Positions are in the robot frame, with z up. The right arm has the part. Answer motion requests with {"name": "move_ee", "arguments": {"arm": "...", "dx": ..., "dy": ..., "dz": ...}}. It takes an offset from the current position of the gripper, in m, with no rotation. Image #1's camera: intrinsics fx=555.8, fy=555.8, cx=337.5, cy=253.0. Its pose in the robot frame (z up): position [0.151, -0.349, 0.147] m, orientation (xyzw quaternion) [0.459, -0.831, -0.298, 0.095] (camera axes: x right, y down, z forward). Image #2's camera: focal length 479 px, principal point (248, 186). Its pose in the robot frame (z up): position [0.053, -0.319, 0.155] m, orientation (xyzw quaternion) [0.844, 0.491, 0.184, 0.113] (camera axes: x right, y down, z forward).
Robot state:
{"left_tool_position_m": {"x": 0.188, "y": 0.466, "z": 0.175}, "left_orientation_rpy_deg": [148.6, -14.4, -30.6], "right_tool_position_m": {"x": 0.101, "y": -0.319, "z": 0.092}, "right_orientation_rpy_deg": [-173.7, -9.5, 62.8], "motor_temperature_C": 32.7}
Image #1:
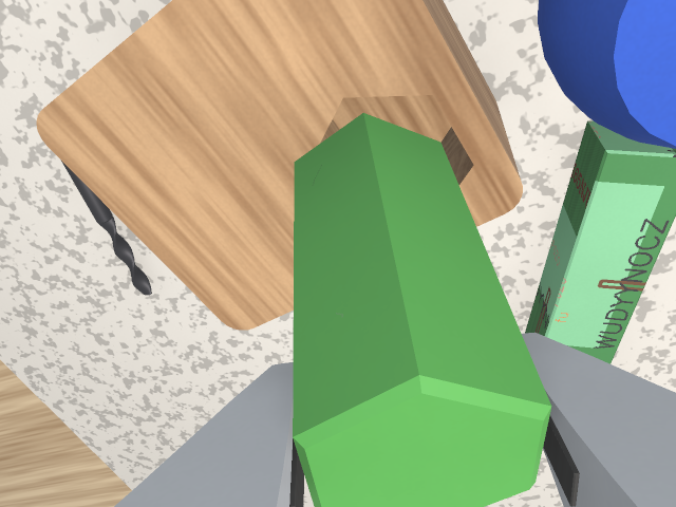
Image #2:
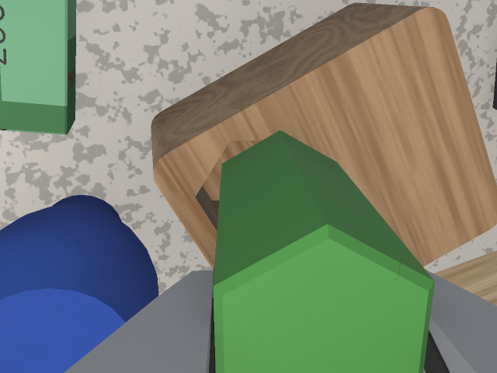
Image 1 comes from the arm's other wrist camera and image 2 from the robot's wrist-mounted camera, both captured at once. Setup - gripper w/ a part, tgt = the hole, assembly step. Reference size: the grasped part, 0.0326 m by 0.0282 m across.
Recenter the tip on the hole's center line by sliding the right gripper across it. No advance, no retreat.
{"name": "move_ee", "arguments": {"arm": "right", "dx": 0.000, "dy": -0.004, "dz": 0.000}}
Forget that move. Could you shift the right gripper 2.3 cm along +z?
{"name": "move_ee", "arguments": {"arm": "right", "dx": 0.000, "dy": 0.000, "dz": 0.023}}
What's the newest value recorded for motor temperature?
32.7 C
